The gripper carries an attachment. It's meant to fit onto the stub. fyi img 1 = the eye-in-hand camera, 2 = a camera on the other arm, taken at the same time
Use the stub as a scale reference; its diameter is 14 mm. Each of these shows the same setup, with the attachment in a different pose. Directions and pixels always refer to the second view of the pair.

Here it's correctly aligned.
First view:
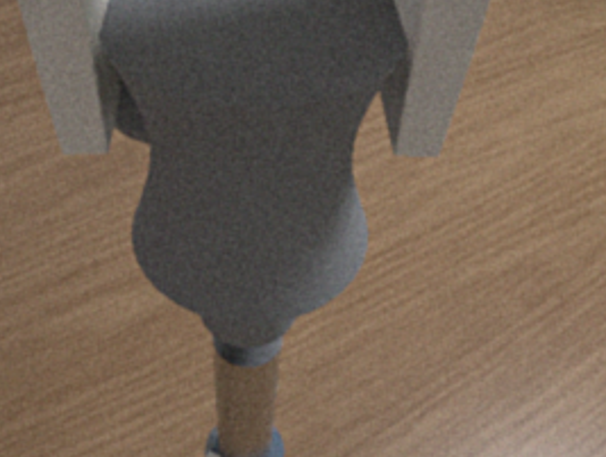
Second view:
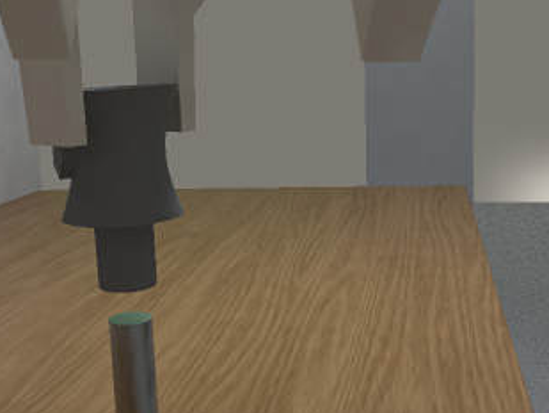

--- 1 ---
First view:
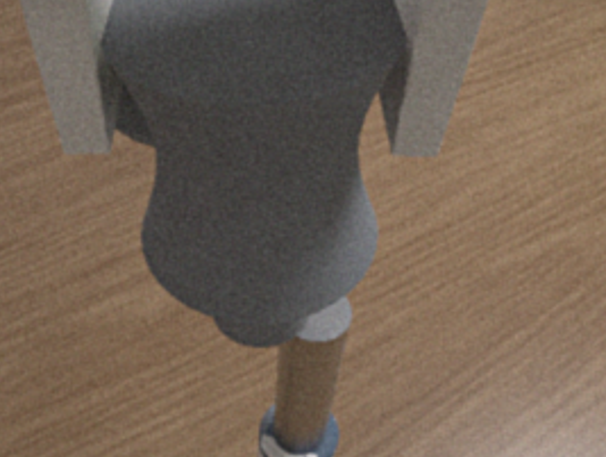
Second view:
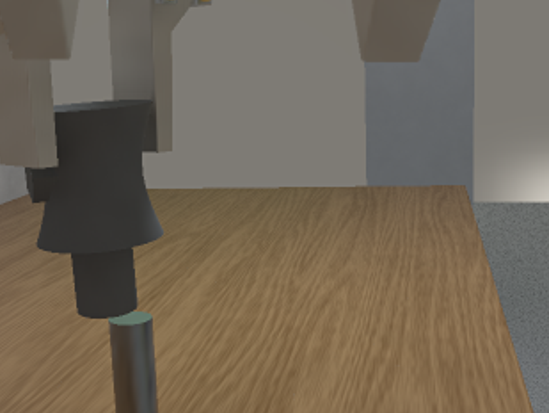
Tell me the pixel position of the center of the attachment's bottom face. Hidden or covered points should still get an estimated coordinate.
x=107, y=309

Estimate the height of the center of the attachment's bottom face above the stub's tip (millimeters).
6.3 mm

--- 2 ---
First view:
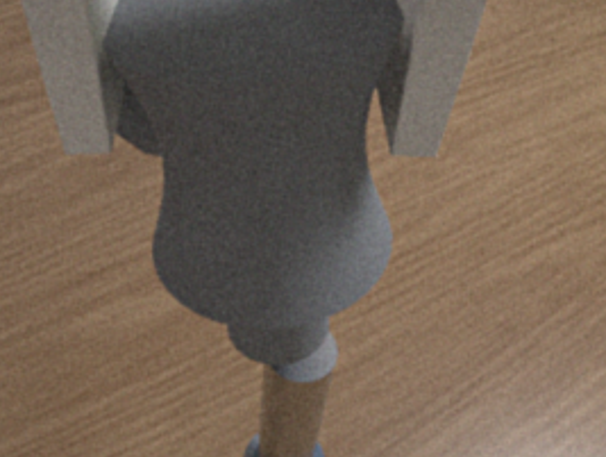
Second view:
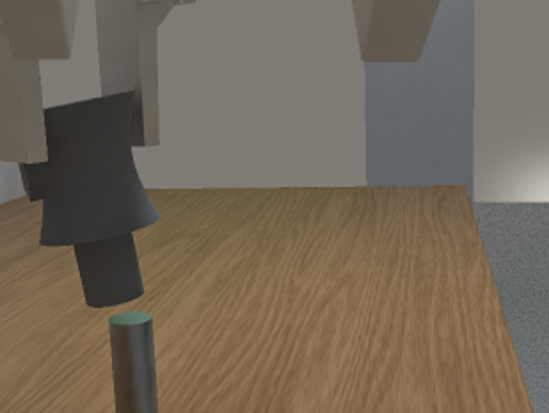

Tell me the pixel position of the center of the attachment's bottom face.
x=115, y=298

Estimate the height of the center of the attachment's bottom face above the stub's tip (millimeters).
7.6 mm

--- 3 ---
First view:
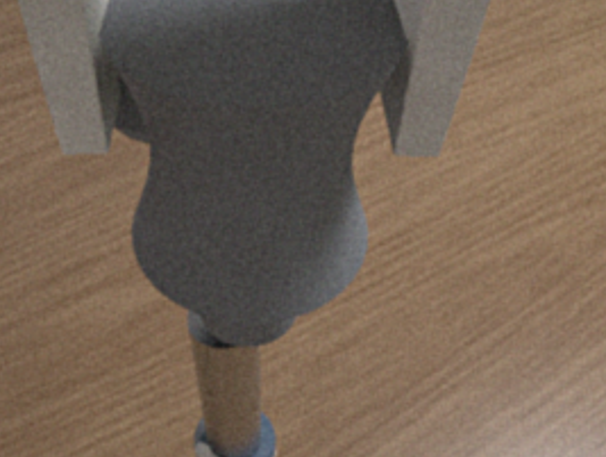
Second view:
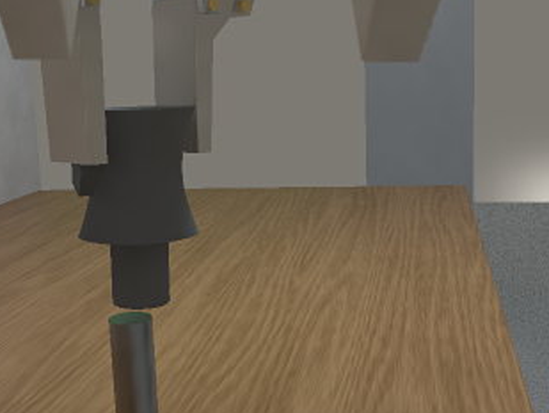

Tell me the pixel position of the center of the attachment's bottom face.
x=141, y=301

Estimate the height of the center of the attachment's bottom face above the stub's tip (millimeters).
4.2 mm

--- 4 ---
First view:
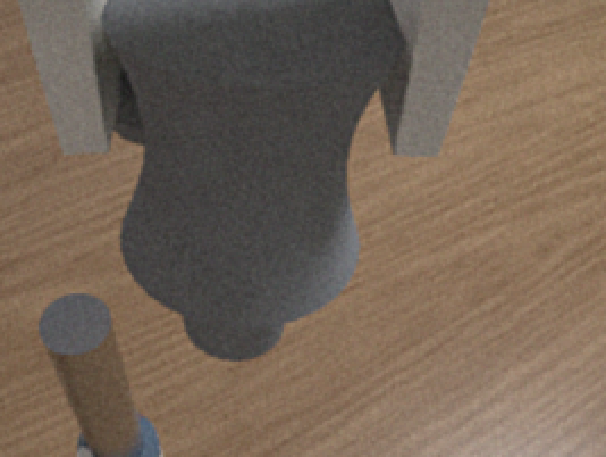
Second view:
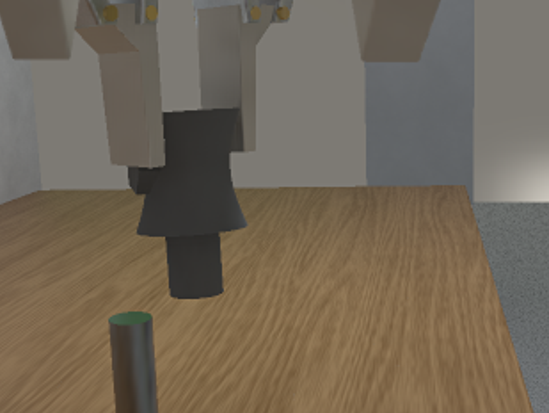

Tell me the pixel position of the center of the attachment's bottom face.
x=196, y=293

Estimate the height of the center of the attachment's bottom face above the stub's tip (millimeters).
0.9 mm

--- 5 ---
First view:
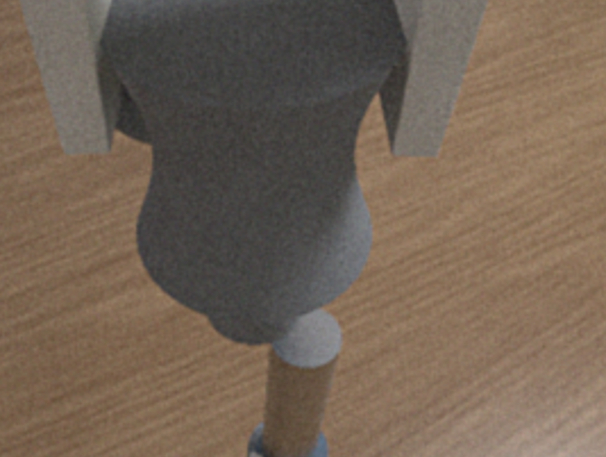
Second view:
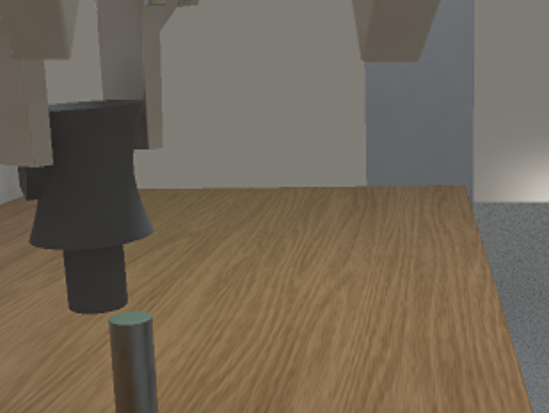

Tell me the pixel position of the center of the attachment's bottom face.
x=98, y=304

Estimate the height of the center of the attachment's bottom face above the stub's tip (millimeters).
6.4 mm
